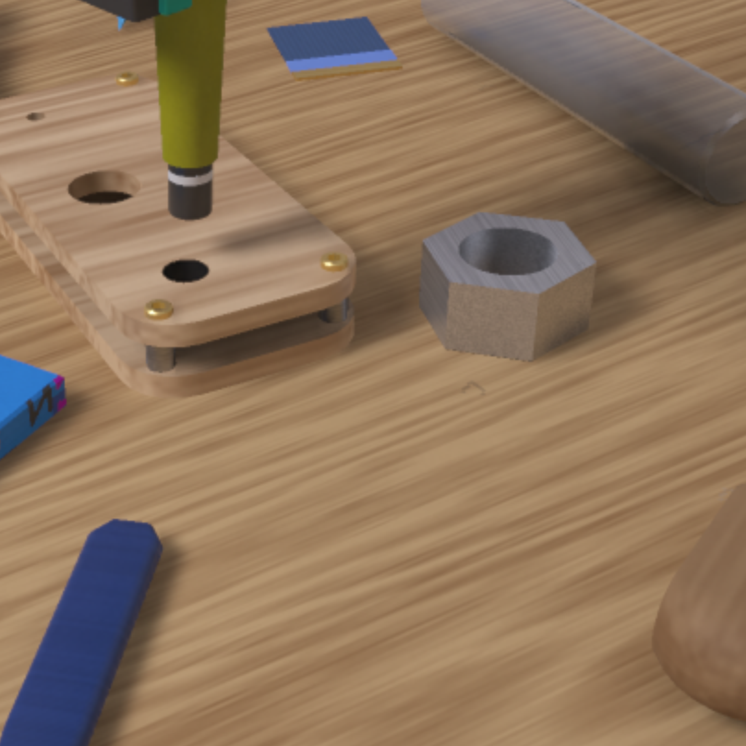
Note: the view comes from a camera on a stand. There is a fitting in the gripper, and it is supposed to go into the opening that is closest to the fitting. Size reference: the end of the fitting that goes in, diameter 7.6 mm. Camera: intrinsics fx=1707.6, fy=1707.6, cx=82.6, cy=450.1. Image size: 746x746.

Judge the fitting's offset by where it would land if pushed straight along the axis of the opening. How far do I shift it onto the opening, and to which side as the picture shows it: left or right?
1.2 mm to the left
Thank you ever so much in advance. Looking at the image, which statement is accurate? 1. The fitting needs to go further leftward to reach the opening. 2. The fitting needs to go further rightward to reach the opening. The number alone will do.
1
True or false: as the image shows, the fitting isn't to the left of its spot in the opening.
True
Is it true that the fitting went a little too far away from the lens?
Yes
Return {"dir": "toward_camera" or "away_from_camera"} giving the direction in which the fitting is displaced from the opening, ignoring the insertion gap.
{"dir": "away_from_camera"}
